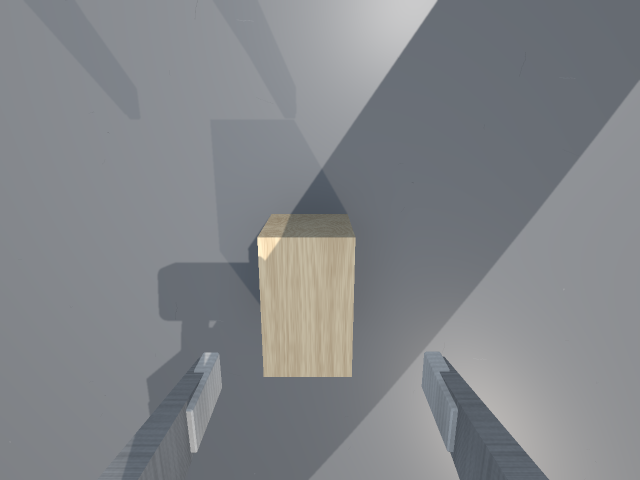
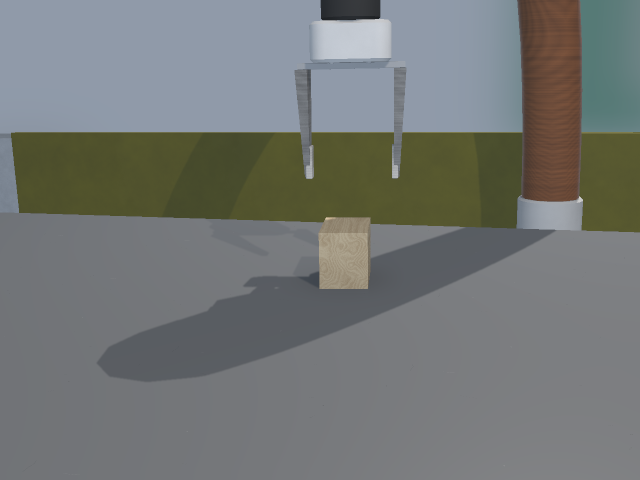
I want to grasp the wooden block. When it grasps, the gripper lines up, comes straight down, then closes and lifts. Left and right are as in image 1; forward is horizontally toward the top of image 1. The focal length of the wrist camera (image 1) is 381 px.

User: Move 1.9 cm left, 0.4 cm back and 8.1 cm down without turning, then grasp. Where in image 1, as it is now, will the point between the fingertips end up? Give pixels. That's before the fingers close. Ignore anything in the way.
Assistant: (289, 293)

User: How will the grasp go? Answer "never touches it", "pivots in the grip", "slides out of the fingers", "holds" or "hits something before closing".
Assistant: holds

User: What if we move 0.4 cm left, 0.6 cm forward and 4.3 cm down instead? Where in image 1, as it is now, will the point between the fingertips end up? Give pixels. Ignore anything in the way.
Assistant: (312, 305)

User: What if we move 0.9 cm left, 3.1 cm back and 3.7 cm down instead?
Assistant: (303, 380)

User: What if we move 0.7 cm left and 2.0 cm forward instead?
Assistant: (302, 323)
